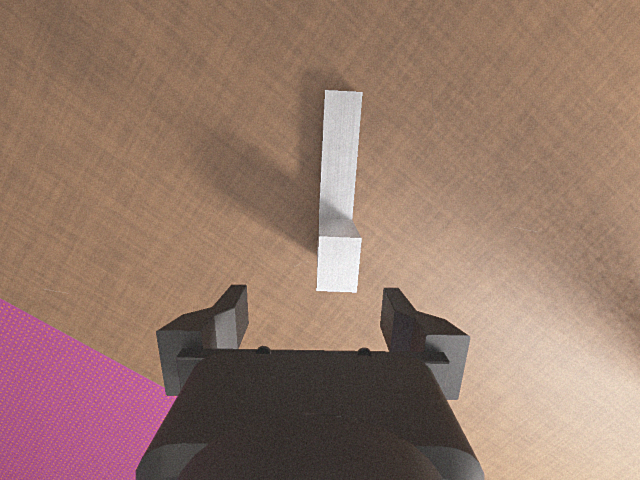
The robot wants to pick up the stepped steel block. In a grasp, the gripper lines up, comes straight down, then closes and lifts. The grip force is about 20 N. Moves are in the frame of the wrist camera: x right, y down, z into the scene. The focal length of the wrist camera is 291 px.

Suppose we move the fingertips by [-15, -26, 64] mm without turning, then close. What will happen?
A finger hits the stepped steel block on the way in.

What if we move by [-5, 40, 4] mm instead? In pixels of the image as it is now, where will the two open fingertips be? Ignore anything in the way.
[240, 380] and [370, 382]

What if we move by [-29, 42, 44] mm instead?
[220, 354] and [323, 356]

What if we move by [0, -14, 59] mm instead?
[268, 266] and [364, 268]
